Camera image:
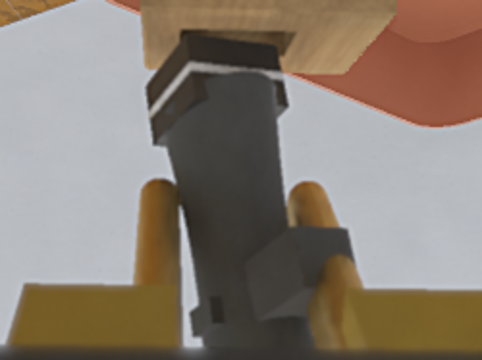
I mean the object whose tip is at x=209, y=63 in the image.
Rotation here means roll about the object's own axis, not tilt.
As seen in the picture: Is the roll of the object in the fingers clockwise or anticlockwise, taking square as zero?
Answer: clockwise

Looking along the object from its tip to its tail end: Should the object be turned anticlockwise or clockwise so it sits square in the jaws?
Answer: clockwise

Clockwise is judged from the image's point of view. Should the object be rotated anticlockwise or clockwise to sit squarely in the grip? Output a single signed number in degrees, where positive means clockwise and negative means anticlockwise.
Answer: -23

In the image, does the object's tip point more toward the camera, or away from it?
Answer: away

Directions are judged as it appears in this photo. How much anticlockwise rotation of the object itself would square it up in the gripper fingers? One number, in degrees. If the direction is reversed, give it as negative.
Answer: 23
